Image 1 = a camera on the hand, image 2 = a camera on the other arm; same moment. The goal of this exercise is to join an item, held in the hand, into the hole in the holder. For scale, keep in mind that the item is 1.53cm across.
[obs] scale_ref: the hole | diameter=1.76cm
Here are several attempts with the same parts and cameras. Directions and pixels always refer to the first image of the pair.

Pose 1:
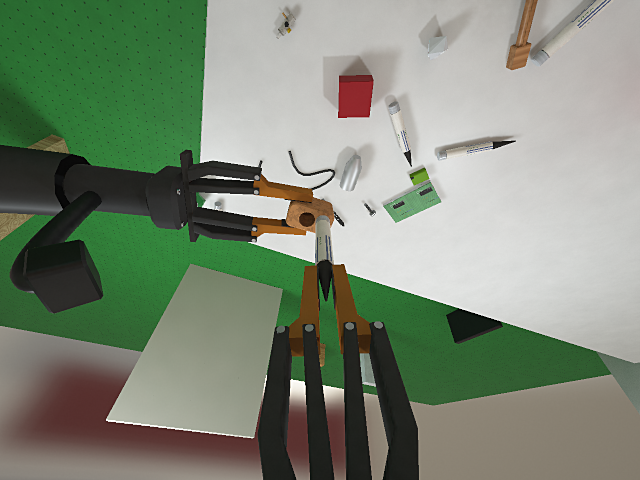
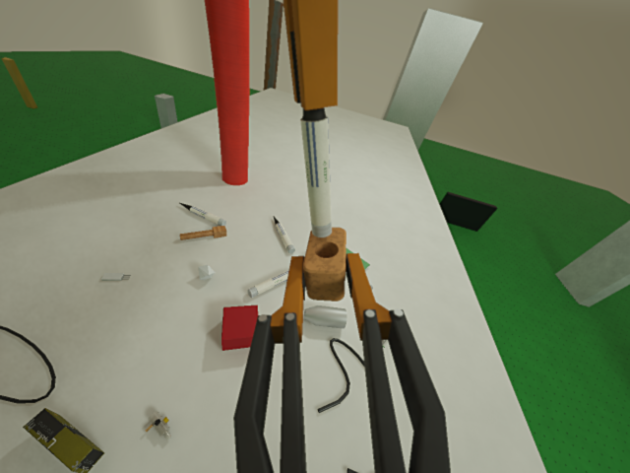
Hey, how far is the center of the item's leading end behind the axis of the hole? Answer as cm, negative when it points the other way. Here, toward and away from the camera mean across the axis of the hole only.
0.1

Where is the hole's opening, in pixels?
(306, 219)

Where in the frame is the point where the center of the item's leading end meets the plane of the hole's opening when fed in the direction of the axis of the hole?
(322, 220)

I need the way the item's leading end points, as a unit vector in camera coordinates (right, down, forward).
[0.00, -0.52, 0.85]

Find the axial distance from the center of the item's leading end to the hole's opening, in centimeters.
0.3 cm

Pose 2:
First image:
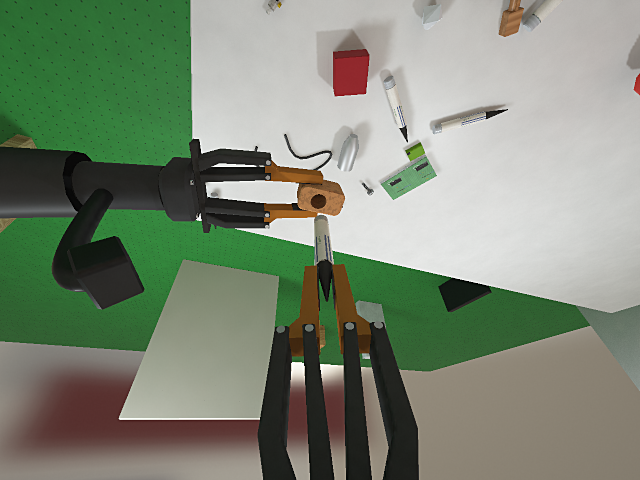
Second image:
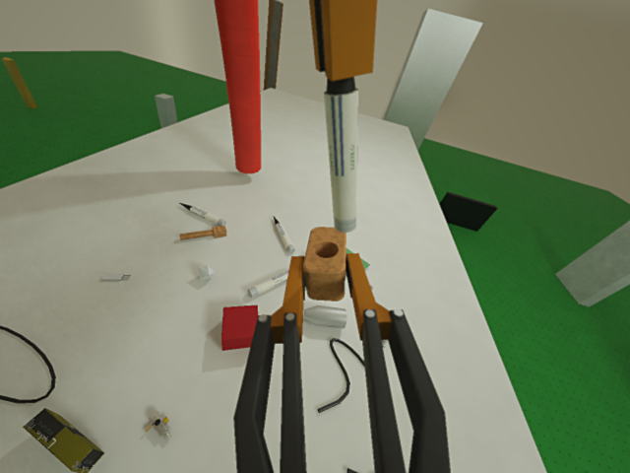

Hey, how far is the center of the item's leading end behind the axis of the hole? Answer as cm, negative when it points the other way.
1.4

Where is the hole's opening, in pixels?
(318, 201)

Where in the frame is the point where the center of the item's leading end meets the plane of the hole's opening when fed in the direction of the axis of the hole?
(319, 212)

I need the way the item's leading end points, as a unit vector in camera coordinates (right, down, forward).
[-0.02, -0.53, 0.85]

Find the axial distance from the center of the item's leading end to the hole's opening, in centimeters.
1.8 cm

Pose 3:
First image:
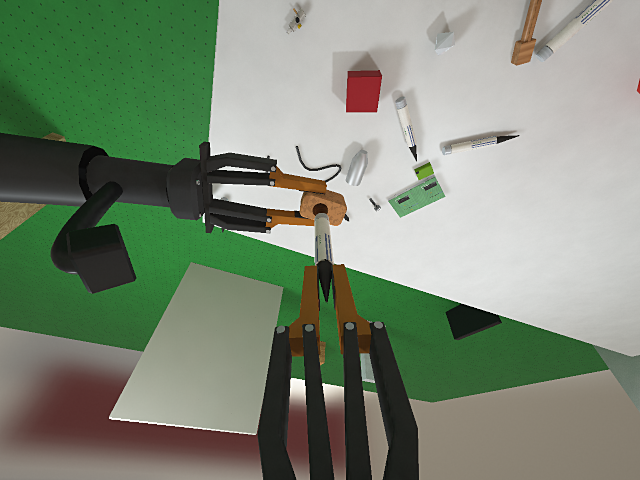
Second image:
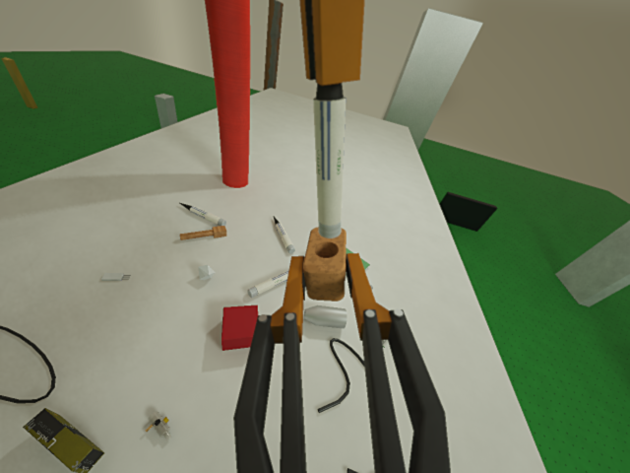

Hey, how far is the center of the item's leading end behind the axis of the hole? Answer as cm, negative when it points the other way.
0.3

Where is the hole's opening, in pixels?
(320, 210)

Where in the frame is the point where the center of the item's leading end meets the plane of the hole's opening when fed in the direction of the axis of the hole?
(321, 213)

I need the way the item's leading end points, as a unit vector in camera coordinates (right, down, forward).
[-0.01, -0.55, 0.84]

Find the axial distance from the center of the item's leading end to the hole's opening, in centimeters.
1.4 cm
